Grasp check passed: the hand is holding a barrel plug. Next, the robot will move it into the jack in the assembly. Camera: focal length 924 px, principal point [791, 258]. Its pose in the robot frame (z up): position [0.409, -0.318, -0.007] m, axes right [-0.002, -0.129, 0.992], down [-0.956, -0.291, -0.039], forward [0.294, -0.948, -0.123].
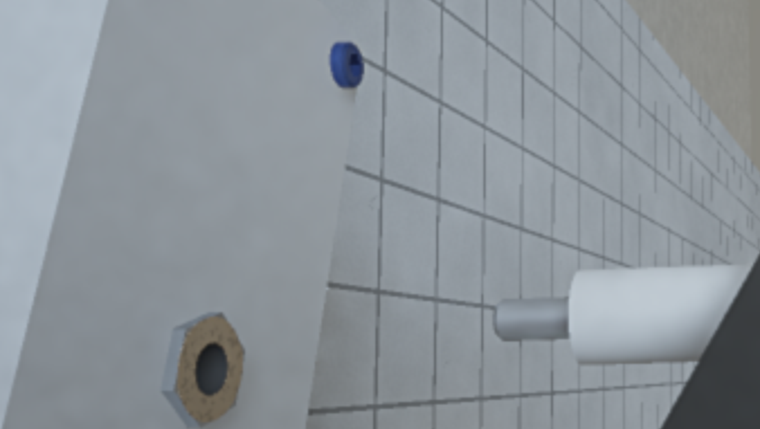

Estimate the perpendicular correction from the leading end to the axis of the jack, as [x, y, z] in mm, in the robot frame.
[-9.3, 15.9, 2.1]

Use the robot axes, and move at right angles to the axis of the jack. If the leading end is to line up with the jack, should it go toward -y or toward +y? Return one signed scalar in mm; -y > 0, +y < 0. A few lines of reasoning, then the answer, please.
Move toward the bottom of the picture ≈ 5.8 mm, along [-0.98, -0.20, -0.03]
Move further from the camera ≈ -17.6 mm, along [0.21, -0.97, -0.13]
y: 5.8 × -0.2 + -17.6 × -0.97 = 15.9 mm
Final answer: -15.9

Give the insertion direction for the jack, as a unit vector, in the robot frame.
[0.00, 0.13, -0.99]

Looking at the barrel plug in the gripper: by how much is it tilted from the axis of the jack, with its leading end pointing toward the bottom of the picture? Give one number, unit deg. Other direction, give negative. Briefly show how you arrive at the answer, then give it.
Leading end at [497, 320]
20 mm back along its center line: [650, 315]
If it were straight, that would be at [651, 320]
The difference has a component of 4.8 px toward the top of the picture
At about 7.72 px/mm, that's 4.8 / 7.72 = 0.6 mm
Its tail end leans asin(0.6 / 20) = 2° that way, so its leading end points toward the bottom of the picture
Final answer: 2

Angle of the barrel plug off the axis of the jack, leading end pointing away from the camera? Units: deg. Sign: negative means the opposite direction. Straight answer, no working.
2

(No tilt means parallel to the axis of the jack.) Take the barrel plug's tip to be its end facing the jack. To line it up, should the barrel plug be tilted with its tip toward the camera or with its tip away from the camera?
Tilt it 2° with its tip toward the camera.

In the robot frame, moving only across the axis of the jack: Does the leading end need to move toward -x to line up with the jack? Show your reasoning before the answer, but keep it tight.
Move toward the bottom of the picture ≈ 5.8 mm, along [-0.98, -0.20, -0.03]
Move further from the camera ≈ -17.6 mm, along [0.21, -0.97, -0.13]
x: 5.8 × -0.98 + -17.6 × 0.21 = -9.4 mm
Final answer: Yes

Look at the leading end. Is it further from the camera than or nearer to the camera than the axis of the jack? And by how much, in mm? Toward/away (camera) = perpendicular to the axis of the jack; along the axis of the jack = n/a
17.6 mm further

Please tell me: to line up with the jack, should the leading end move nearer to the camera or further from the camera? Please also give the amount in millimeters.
17.6 mm nearer
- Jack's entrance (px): [211, 369]
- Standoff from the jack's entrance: 25.8 mm
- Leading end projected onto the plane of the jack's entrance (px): [298, 320]
